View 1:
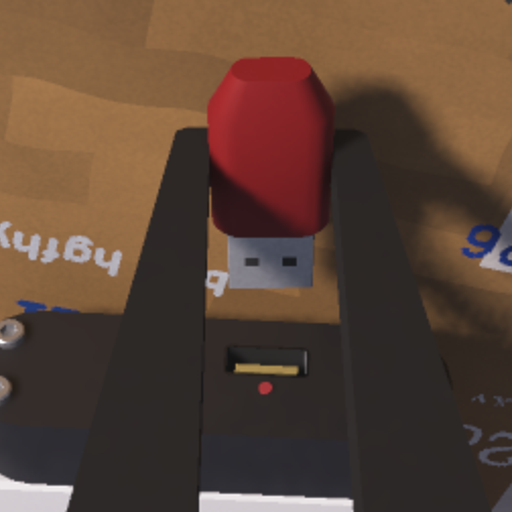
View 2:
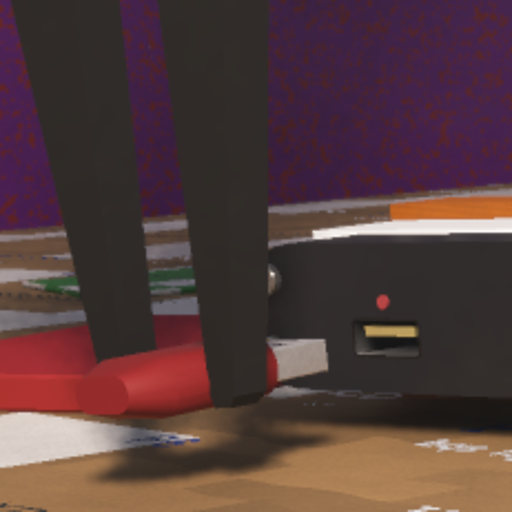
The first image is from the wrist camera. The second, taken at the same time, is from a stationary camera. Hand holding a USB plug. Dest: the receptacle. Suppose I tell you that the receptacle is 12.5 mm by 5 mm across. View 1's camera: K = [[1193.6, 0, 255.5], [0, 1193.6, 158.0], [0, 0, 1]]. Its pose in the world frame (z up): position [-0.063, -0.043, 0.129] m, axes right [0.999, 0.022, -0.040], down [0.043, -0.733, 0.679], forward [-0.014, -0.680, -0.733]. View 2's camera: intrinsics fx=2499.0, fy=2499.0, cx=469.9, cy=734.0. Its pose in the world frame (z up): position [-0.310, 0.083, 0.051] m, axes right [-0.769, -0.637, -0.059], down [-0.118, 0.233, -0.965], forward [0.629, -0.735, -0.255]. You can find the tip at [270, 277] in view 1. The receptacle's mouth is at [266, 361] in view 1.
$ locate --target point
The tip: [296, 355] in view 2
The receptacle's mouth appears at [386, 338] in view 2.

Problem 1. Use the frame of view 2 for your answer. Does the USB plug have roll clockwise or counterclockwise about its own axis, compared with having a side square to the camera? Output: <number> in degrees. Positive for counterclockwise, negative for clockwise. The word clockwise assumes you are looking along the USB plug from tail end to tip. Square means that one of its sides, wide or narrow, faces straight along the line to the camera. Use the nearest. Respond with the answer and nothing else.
-7
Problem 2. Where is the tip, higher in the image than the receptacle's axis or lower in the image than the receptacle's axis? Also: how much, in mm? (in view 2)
lower, 0.2 mm
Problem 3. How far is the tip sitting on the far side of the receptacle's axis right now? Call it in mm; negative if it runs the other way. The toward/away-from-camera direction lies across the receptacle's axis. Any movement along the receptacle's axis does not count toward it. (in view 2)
0.0
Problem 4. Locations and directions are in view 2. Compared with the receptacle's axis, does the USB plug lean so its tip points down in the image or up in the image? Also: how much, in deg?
up, 1°
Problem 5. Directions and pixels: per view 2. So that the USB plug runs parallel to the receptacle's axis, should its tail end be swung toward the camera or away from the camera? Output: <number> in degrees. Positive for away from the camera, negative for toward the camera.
1
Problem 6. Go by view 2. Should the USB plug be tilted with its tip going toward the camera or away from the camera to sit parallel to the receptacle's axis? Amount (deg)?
toward, 1°
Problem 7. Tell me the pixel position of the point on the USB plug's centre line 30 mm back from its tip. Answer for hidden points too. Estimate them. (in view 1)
[271, 118]
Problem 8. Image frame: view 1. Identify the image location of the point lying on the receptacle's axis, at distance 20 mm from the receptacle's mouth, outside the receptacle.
[270, 275]
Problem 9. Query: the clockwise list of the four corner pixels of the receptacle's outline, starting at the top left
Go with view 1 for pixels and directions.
[227, 346], [306, 350], [306, 375], [225, 372]
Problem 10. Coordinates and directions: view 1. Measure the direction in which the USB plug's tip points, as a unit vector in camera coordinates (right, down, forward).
[0.01, 0.74, 0.67]
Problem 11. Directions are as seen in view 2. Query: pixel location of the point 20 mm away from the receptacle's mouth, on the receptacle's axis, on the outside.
[292, 354]
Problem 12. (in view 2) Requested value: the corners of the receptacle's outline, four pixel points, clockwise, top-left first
[353, 320], [417, 321], [419, 356], [356, 354]
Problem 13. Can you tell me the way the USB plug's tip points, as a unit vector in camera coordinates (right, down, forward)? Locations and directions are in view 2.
[0.61, -0.25, 0.75]
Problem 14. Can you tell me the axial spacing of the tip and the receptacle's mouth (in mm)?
19.3 mm
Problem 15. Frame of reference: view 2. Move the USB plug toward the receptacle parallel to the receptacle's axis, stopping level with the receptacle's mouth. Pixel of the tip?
[386, 339]
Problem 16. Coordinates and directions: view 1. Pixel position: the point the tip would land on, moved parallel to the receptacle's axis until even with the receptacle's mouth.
[266, 360]
